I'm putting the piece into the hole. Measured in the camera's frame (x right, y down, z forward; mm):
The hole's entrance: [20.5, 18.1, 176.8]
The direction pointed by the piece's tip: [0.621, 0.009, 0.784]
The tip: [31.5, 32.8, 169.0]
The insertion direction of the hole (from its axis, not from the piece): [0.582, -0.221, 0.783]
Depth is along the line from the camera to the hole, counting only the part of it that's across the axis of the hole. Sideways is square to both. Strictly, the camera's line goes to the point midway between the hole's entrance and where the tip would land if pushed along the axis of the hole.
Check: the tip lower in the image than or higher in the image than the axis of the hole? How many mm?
lower, 20 mm

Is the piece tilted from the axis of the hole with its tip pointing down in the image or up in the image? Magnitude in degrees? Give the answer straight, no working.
down, 12 degrees

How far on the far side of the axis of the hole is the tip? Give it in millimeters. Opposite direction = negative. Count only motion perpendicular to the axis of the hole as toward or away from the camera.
-3
